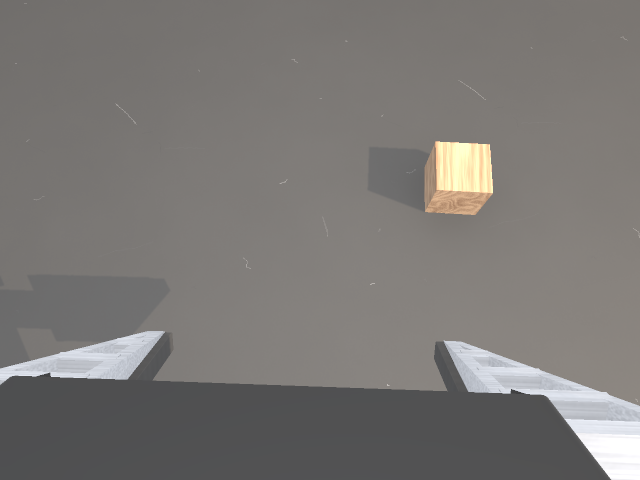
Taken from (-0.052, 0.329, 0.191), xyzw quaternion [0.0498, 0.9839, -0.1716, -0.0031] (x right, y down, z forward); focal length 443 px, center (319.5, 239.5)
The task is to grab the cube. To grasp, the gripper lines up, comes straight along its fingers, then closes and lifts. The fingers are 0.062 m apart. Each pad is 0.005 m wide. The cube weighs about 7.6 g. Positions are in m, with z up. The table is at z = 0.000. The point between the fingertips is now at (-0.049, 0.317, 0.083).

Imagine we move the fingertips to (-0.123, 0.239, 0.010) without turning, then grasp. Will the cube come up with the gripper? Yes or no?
Yes

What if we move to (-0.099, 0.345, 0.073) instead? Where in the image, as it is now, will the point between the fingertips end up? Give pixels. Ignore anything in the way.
(521, 446)

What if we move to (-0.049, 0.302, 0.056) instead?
(303, 307)
